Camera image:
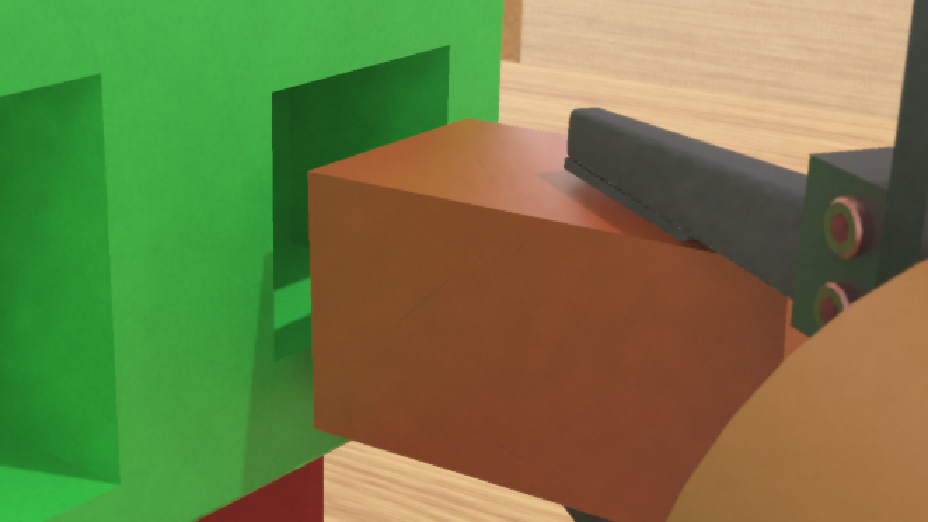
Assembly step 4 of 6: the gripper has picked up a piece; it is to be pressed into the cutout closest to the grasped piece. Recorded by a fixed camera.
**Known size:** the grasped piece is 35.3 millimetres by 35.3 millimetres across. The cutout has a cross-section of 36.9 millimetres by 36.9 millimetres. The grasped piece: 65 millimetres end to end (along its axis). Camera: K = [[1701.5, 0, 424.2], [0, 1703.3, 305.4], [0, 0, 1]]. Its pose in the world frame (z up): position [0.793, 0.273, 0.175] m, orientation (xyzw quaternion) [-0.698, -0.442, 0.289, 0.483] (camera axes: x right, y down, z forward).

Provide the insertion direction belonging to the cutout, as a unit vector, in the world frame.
[-0.90, -0.43, 0.00]
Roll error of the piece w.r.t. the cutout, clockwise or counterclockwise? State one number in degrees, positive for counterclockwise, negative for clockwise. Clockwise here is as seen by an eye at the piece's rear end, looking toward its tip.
-1
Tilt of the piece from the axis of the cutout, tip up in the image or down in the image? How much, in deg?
3° down
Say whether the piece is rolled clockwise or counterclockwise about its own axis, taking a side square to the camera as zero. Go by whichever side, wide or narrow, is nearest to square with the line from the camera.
Counterclockwise
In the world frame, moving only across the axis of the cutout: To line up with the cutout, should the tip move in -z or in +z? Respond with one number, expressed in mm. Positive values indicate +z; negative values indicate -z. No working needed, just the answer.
8.6
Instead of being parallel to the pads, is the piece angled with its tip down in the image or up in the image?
Down
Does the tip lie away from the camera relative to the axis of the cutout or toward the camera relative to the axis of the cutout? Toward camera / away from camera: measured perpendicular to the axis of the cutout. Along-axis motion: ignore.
Away
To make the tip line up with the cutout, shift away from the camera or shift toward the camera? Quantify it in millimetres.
2.9 mm toward
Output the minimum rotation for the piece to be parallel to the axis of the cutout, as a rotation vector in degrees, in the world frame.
[-1, 2, -2]
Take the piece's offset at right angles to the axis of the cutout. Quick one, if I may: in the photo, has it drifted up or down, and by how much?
Down, 8.1 mm
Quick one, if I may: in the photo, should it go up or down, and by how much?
Up, 8.1 mm
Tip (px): [392, 268]
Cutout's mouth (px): [364, 198]
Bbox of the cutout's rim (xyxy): [271, 44, 449, 362]
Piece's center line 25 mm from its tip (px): [547, 304]
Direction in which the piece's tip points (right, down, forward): [-0.81, -0.20, 0.55]
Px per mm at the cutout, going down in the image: 7.3
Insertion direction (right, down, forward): [-0.79, -0.24, 0.57]
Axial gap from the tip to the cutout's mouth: 5.8 mm
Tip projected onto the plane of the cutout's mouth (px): [360, 258]
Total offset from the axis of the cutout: 8.6 mm
